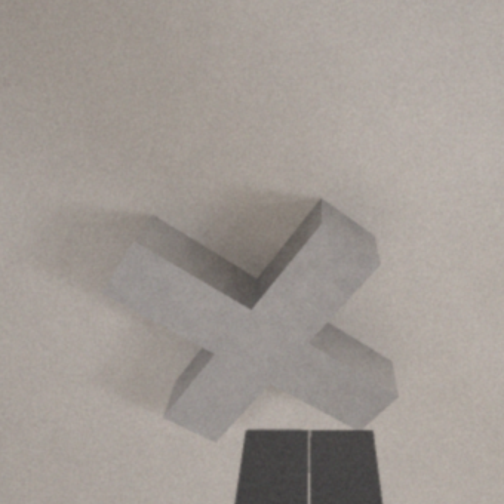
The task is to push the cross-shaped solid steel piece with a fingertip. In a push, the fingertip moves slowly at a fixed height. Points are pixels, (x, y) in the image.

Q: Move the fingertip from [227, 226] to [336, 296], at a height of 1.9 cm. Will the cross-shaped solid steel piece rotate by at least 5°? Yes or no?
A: Yes
